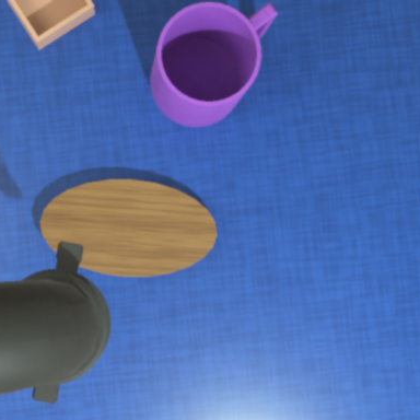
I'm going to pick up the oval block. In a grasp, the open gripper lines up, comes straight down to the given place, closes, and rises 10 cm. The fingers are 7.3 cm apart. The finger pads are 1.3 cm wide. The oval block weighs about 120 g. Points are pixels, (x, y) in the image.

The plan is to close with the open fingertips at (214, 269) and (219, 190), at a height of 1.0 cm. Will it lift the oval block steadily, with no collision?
No
